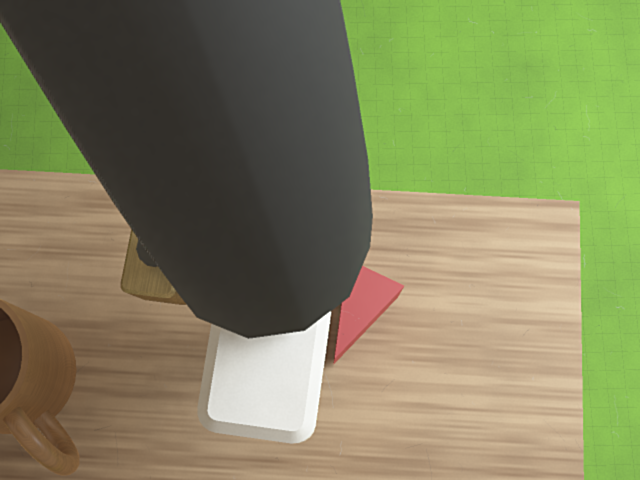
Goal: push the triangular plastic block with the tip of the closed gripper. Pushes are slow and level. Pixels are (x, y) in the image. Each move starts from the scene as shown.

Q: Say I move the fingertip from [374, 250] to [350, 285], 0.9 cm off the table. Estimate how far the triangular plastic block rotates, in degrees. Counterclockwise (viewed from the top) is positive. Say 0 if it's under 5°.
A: 25

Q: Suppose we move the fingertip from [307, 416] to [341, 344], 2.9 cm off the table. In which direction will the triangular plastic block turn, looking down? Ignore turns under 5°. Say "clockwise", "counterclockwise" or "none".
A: none

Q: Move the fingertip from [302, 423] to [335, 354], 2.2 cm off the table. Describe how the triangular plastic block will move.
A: It slides along with almost no turn.

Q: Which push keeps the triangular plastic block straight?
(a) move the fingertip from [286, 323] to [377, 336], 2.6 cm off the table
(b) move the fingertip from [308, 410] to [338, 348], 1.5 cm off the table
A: (b)

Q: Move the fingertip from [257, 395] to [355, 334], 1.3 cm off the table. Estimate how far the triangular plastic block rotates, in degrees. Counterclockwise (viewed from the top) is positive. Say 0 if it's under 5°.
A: 40

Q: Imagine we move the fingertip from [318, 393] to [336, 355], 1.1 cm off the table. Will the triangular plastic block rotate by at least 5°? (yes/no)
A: no
